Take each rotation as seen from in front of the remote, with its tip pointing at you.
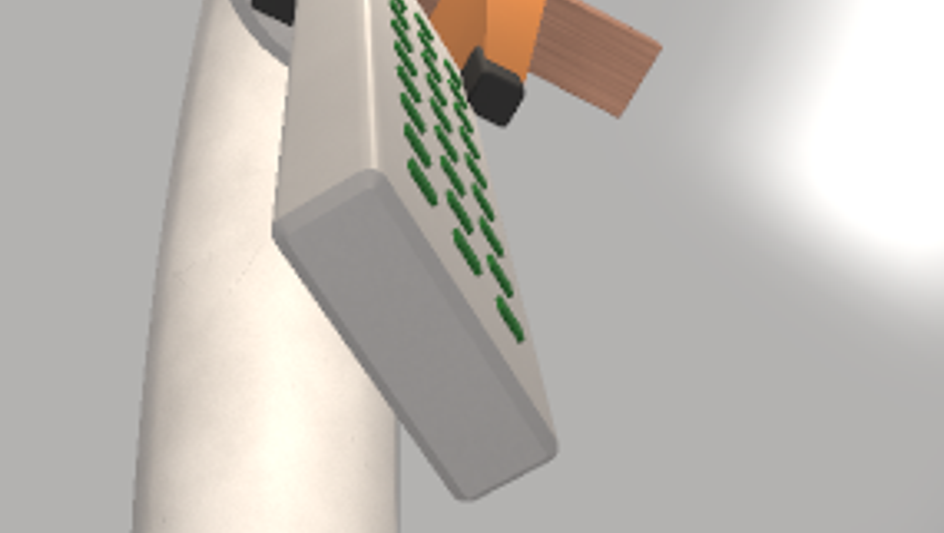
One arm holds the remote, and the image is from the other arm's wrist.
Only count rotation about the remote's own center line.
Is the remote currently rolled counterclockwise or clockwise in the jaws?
Clockwise
